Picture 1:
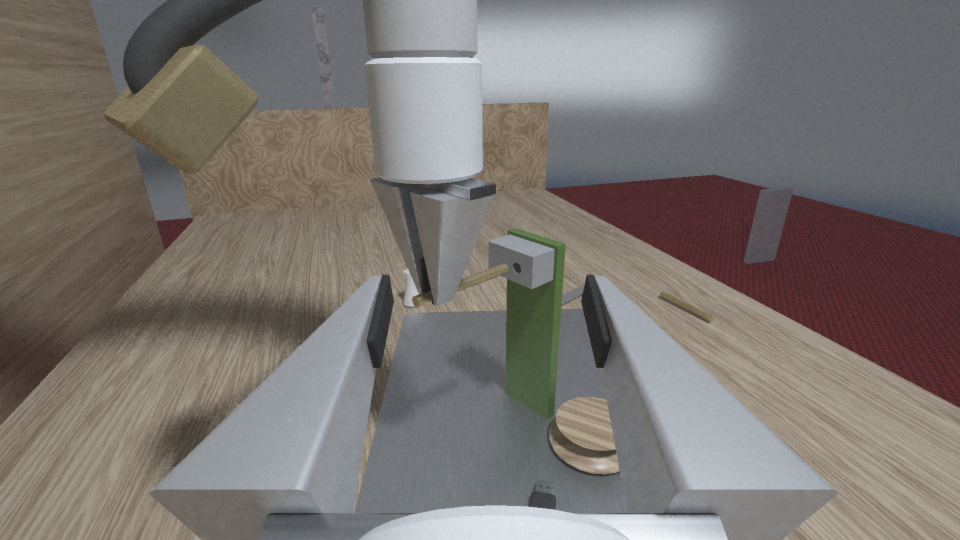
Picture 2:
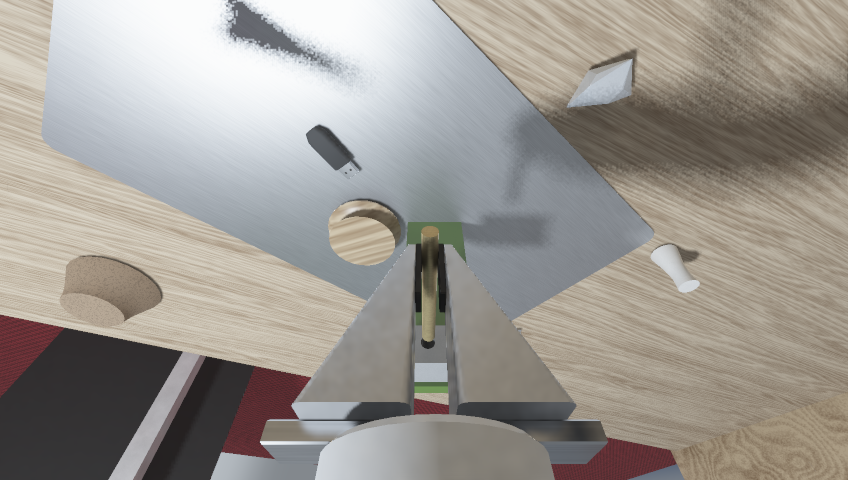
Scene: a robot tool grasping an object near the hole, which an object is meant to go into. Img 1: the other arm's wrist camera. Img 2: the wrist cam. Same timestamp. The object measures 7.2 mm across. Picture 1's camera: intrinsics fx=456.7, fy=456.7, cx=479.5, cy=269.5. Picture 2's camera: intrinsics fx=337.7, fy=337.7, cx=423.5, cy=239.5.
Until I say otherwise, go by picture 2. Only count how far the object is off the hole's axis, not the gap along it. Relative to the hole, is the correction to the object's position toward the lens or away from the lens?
Away from the lens

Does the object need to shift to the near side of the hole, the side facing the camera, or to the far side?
far
